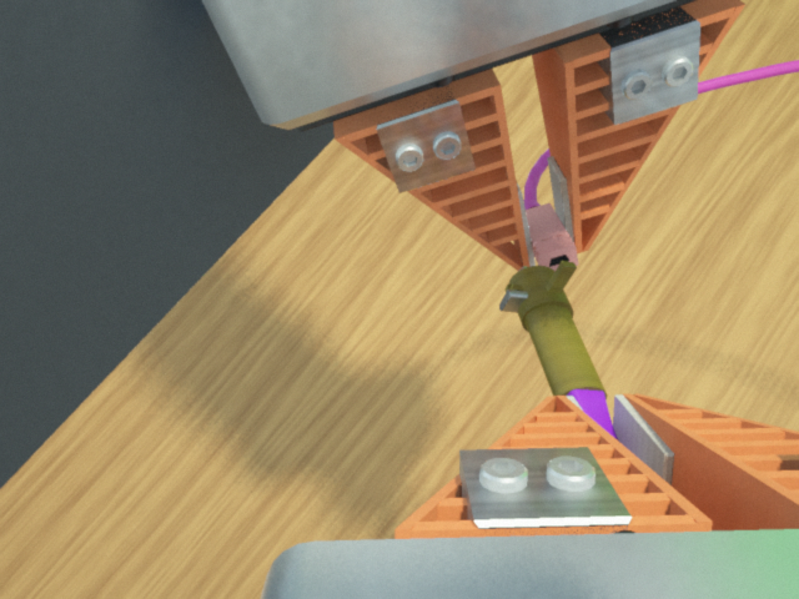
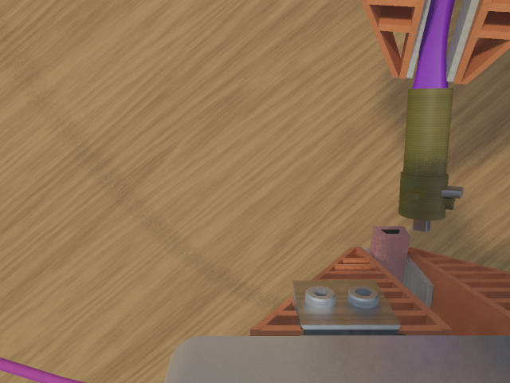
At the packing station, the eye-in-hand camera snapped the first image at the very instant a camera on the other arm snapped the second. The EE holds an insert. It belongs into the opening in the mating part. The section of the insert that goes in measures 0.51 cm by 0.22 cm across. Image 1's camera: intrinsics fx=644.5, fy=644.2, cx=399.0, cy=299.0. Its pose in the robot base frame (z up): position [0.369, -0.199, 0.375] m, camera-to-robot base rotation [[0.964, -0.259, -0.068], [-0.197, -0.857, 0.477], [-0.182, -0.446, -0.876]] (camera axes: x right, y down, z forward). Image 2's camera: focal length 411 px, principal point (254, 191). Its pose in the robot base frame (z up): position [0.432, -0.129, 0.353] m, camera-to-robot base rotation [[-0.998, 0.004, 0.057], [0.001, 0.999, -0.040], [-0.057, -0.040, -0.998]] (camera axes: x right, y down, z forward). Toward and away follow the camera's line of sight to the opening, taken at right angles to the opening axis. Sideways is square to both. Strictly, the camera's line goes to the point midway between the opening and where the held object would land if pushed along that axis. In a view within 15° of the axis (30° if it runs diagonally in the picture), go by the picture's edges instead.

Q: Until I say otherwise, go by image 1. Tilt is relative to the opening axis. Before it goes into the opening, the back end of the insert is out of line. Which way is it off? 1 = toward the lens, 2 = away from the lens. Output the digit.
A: 2
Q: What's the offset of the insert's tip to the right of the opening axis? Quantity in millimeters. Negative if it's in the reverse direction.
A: -7.9
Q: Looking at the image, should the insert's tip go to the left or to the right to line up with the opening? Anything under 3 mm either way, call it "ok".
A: Right
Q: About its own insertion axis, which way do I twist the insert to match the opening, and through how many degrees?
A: Counterclockwise, through 33.0 degrees.
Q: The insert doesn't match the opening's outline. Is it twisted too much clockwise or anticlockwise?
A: clockwise
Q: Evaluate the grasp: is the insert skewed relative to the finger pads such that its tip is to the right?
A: No
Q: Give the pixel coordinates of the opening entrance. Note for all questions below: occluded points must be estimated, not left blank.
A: (558, 260)
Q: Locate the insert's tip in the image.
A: (527, 270)
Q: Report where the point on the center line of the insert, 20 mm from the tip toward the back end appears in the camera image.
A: (552, 329)
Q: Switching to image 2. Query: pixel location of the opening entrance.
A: (391, 231)
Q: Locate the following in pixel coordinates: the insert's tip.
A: (420, 230)
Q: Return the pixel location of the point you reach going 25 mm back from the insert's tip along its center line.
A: (426, 143)
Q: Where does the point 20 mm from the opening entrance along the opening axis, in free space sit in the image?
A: (401, 167)
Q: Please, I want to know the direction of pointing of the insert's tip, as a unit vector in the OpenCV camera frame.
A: [0.02, 0.97, 0.22]
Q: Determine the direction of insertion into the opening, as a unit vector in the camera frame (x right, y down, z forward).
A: [0.01, 0.91, 0.42]
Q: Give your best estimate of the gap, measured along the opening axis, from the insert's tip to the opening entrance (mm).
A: 0.7
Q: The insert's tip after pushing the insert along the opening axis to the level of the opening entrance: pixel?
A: (419, 232)
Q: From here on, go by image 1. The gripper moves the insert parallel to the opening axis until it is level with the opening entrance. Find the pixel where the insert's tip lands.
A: (526, 268)
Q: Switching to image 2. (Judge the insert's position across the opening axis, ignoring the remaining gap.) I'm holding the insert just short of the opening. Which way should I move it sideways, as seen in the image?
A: Left.
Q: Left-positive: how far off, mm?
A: -7.7 mm
